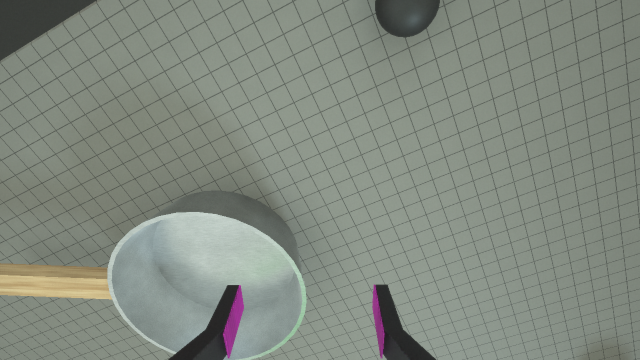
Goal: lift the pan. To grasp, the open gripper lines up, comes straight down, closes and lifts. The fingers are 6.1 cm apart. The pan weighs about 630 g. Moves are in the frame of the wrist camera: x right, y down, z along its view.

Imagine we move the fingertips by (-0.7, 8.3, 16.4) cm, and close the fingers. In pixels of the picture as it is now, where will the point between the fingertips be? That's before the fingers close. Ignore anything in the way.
(306, 323)

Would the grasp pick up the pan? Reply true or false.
false
